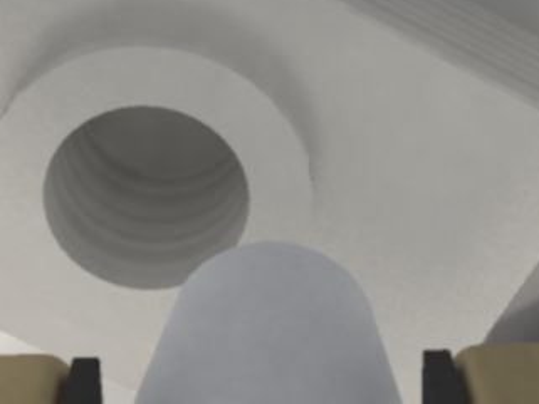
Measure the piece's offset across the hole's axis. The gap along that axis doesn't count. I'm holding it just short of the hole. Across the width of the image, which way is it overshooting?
To the right.
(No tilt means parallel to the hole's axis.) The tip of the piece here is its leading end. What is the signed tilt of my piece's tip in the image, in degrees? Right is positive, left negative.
2.0°
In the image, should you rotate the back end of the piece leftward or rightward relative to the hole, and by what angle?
Rightward, 2.0°
